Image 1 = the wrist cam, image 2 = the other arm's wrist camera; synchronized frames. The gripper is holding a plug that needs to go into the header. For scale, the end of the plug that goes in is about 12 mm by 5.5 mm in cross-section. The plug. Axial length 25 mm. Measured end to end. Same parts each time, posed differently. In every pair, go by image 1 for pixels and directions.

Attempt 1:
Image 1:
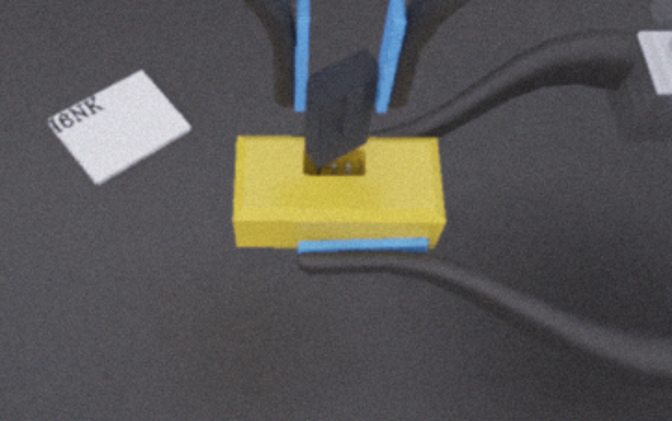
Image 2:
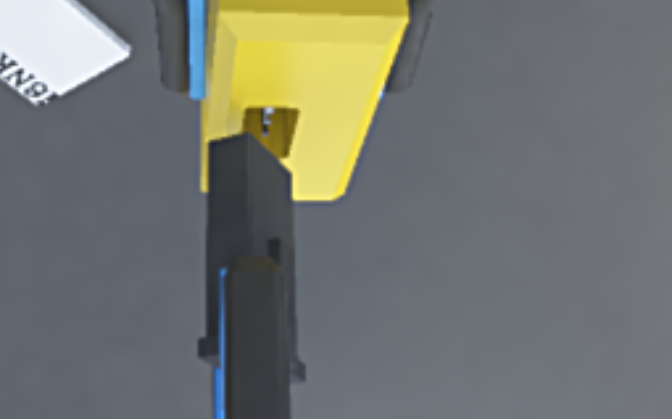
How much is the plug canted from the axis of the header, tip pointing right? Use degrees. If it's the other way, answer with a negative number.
+1
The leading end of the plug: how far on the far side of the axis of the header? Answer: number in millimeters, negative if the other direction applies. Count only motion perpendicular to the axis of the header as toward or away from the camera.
+2
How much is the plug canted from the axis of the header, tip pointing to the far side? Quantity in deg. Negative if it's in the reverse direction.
0
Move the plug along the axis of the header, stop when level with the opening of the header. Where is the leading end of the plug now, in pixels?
(335, 153)
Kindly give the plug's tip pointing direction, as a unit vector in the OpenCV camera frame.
[0.01, 0.50, 0.86]
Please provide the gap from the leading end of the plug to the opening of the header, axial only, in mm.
3

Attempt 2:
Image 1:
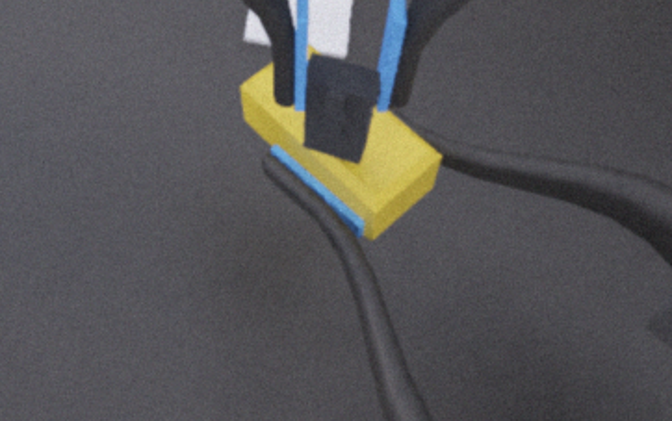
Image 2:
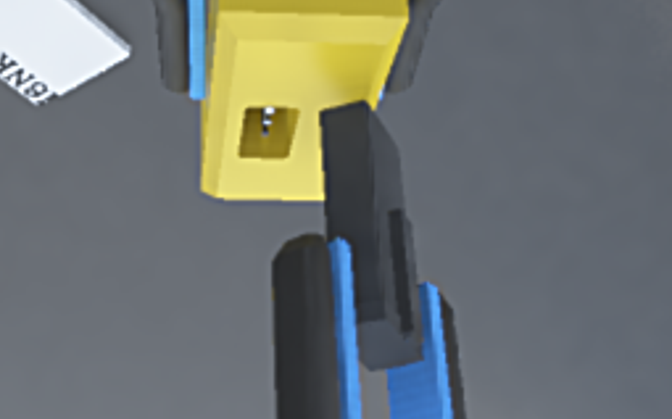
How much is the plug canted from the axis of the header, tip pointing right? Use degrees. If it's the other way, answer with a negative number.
-2
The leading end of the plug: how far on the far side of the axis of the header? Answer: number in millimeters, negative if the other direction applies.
-12
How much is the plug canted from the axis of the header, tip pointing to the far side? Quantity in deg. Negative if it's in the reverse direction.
+2
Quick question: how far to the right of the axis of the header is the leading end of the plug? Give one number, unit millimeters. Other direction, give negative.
-1
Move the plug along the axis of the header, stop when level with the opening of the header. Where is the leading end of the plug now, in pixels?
(334, 152)
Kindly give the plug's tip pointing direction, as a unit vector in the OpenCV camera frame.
[0.00, 0.50, 0.87]
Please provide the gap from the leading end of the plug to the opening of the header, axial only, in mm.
3
